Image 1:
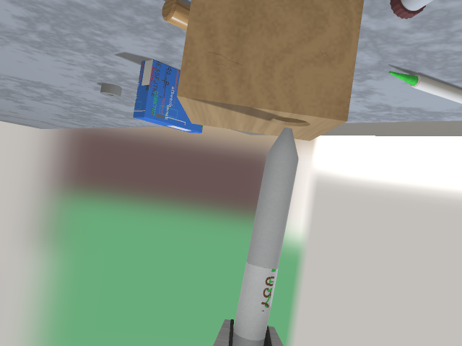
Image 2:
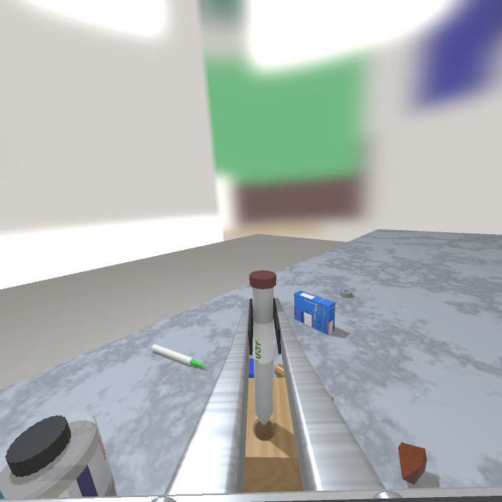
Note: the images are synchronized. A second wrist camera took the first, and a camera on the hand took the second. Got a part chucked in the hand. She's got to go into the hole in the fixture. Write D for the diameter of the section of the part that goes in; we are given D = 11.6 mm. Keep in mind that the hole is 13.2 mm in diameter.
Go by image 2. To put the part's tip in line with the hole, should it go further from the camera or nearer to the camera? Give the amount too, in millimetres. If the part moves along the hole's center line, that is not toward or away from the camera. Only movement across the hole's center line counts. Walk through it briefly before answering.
Image 2: tip at x=263, y=422, hole at x=264, y=428
Image 1: tip at x=288, y=128, hole at x=288, y=121
Let g be the gap along the axis, d the offset away from image 2's camera, and s the offset to the right in image 2
s ≈ -0.2 mm
In image 2 it looks 2.7 mm out along the axis: 0.6 g + 0.8 d = 2.7
In image 1 it looks 2.4 mm out along the axis: 0.98 g + 0.18 d - 0.01 s = 2.4
Solving: g = 2.1 mm, d = 1.8 mm
Answer: 1.8 mm nearer

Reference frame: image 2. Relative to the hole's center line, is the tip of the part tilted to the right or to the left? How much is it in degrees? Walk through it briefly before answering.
Tip at x=263, y=422
50 mm back along its center line: x=263, y=357
If it were straight, that would be at x=259, y=357
The difference has a component of 3.8 px to the right
At about 1.68 px/mm, that's 3.8 / 1.68 = 2.3 mm
Its back end leans asin(2.3 / 50) = 3° that way, so its tip points to the left
Answer: 3° left
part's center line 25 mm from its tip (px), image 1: x=275, y=195
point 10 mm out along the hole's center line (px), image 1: x=285, y=149
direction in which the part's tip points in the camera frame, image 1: [0.19, -0.98, 0.03]
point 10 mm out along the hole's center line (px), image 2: x=263, y=416
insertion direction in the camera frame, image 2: [0.06, 0.97, 0.24]
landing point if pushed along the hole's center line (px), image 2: x=264, y=425
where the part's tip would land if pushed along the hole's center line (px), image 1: x=288, y=122

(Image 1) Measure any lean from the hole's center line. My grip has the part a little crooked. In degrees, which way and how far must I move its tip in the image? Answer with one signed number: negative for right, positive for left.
3°

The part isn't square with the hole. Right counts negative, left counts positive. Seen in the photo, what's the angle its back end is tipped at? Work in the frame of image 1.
3°
